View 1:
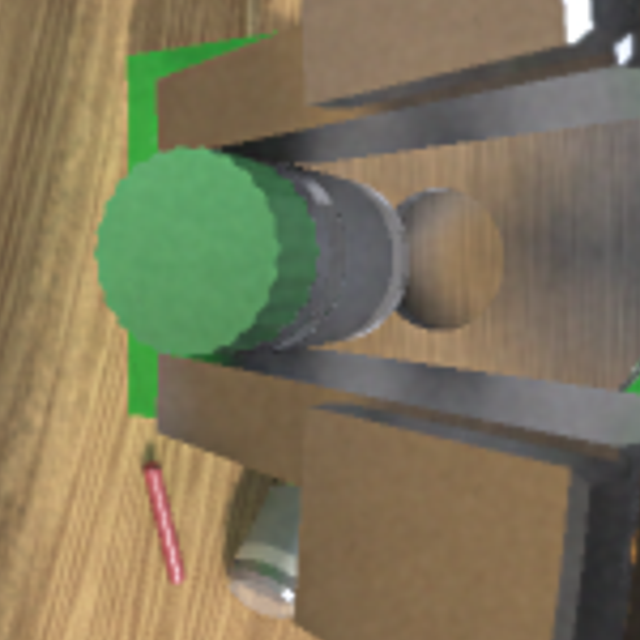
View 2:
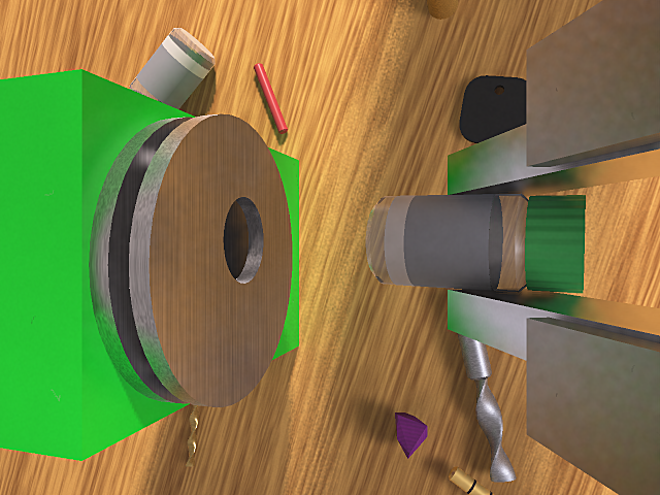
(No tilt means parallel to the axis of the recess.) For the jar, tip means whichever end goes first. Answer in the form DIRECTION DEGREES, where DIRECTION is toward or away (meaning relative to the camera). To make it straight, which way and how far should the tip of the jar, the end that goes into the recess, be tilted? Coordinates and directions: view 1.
toward 8.3
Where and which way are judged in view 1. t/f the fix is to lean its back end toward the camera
false
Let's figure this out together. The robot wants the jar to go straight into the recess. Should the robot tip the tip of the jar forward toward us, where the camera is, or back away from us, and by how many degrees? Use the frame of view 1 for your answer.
Forward toward us, 8.3 degrees.
